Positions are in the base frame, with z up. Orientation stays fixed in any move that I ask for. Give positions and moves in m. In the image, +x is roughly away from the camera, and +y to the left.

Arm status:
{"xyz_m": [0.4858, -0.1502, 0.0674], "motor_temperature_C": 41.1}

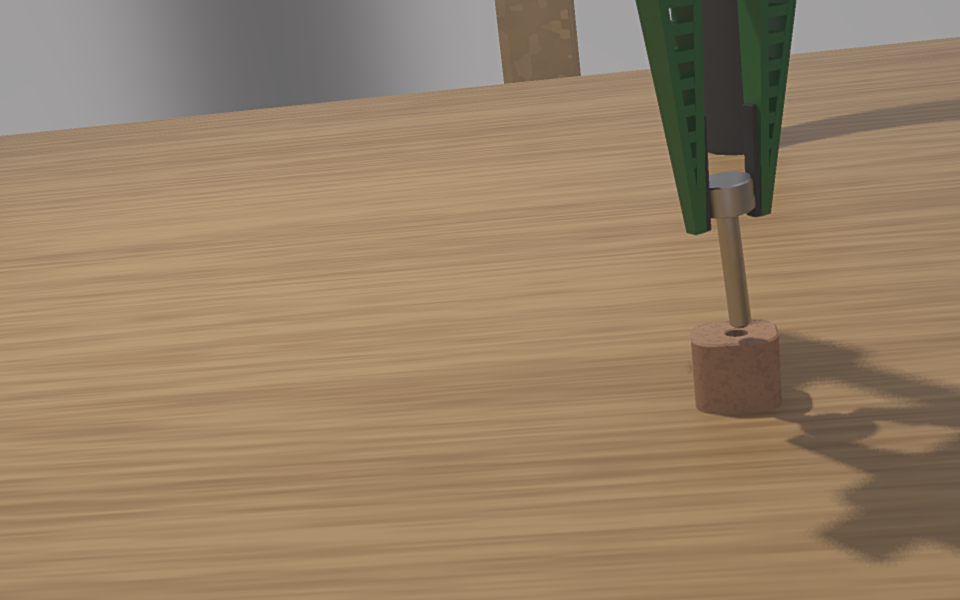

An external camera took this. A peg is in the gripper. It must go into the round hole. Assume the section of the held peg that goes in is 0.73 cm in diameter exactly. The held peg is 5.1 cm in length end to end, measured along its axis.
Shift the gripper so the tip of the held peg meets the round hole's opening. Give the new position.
[0.4941, -0.1488, 0.0620]
